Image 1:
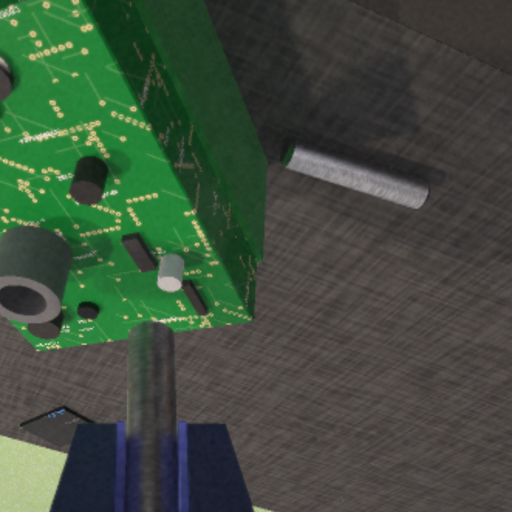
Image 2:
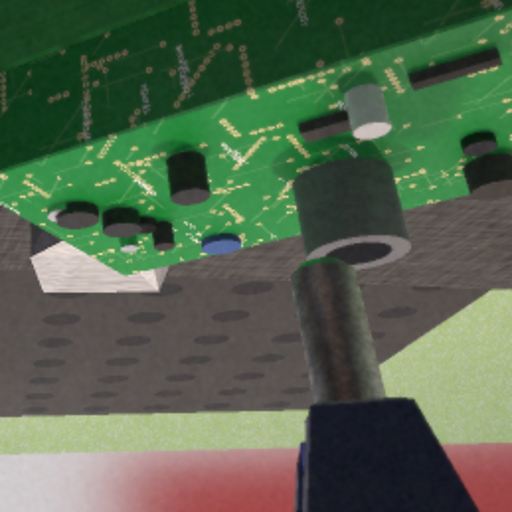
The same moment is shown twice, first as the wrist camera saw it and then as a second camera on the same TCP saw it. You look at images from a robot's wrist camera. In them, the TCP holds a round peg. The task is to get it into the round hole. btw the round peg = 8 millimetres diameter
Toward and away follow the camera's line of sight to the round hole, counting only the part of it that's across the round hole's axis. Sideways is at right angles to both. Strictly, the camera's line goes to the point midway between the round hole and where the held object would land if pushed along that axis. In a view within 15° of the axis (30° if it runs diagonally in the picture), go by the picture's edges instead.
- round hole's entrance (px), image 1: (21,300)
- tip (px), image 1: (151,329)
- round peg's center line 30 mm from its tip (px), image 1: (151,494)
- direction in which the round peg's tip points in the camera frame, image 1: [0.00, -0.80, 0.60]
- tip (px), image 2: (320,267)
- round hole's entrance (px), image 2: (358,253)
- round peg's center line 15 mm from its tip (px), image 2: (345,380)
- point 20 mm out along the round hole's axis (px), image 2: (386,382)
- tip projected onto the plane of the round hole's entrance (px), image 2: (305,190)
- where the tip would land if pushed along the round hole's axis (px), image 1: (158,281)
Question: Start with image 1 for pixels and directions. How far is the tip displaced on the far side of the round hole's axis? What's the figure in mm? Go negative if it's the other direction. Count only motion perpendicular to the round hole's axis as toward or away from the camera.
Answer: -15.7
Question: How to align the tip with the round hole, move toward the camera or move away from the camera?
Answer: away
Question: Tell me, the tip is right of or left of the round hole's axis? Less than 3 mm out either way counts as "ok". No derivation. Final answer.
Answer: right
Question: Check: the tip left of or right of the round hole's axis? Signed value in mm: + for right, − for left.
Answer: +24.6
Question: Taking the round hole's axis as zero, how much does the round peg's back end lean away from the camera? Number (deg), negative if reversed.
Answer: -1
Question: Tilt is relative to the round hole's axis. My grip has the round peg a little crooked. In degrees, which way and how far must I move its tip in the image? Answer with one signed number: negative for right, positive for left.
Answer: -7°
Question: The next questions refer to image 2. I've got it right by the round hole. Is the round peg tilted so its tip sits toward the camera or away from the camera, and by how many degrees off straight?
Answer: Tip away from the camera, 7°
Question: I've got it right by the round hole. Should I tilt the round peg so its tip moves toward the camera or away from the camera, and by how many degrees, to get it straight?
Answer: Tip toward the camera, 7°
